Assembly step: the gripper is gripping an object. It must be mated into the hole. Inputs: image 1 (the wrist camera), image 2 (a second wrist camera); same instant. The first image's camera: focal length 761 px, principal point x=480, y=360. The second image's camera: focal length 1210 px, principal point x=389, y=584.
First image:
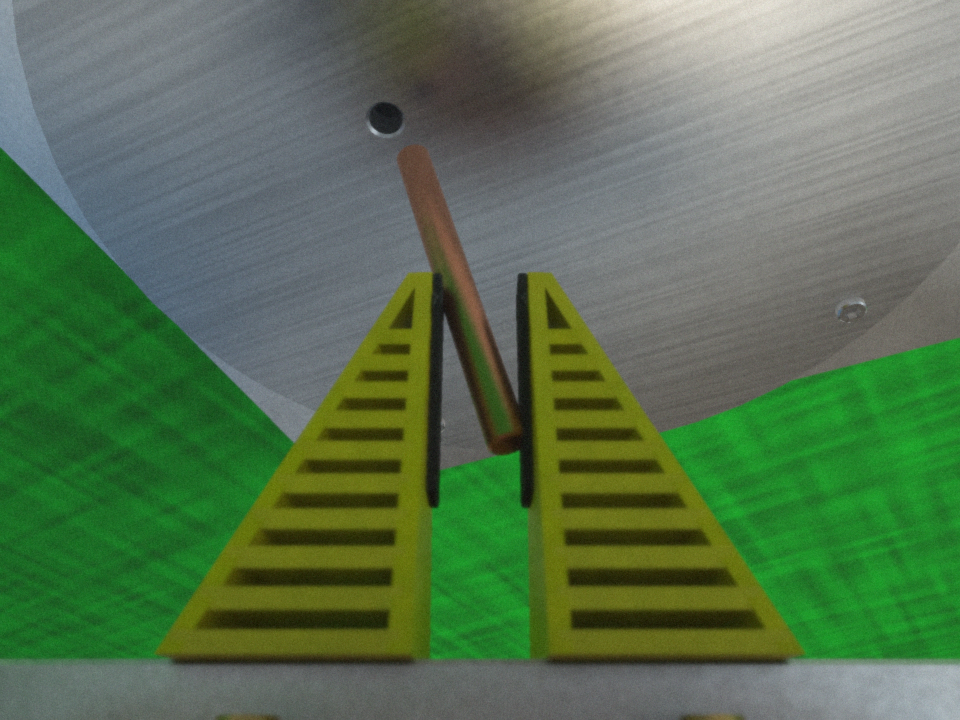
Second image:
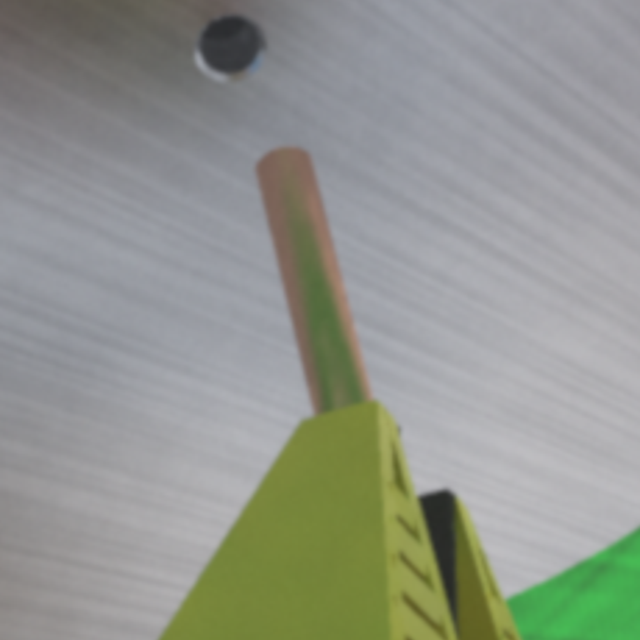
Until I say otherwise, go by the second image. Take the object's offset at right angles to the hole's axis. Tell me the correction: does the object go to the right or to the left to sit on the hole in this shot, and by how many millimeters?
To the left, 1.0 millimeters
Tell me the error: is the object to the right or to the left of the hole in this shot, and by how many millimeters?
To the right, 1.0 millimeters
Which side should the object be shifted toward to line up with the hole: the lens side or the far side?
the lens side
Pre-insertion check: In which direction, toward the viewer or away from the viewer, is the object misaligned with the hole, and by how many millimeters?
Away from the viewer, 4.5 mm
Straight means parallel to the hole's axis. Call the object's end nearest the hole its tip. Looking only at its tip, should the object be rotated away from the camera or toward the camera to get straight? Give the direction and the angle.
Away from the camera, 17°
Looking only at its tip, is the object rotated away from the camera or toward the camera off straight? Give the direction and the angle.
Toward the camera, 17°
